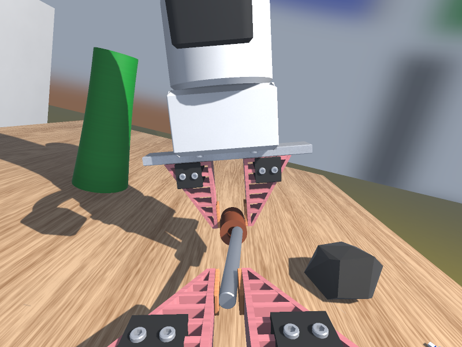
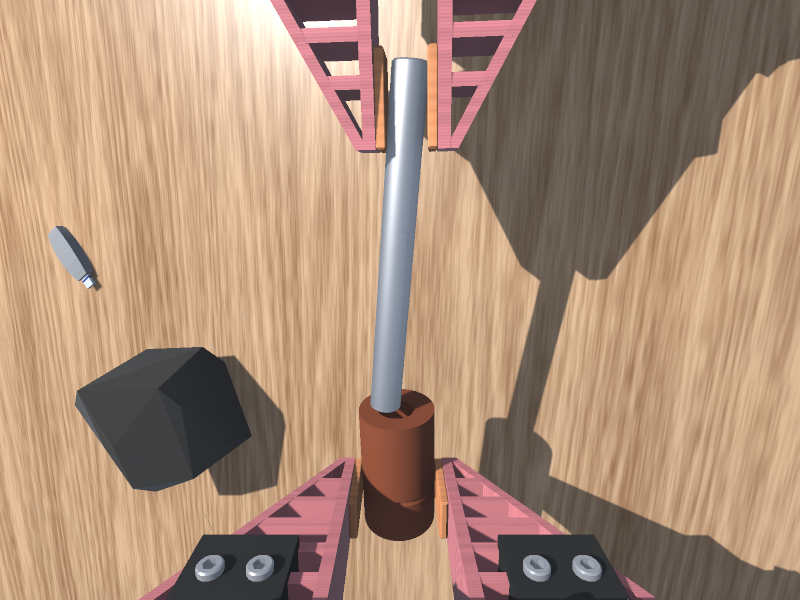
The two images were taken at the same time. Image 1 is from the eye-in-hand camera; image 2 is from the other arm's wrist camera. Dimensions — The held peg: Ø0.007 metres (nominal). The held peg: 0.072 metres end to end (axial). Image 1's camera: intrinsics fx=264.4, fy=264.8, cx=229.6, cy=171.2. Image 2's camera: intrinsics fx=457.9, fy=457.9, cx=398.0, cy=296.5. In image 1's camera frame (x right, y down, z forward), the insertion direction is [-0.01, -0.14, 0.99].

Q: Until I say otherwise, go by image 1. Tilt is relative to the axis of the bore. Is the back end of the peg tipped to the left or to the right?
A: left
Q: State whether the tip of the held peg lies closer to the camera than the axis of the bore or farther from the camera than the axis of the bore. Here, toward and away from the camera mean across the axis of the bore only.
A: Closer
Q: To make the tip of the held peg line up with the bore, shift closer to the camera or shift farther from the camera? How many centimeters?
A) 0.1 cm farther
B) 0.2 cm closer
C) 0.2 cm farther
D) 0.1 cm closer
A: C
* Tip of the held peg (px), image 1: (237, 231)
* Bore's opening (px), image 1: (233, 233)
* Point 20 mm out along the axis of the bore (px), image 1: (234, 245)
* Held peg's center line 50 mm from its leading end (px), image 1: (231, 270)
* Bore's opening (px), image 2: (396, 407)
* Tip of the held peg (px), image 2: (385, 405)
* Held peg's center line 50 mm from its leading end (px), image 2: (401, 185)
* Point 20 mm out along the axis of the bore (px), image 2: (394, 329)
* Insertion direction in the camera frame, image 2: [0.02, 0.95, 0.32]
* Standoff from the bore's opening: 0.2 cm
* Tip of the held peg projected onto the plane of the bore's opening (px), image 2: (385, 411)
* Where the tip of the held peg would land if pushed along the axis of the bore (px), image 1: (237, 230)
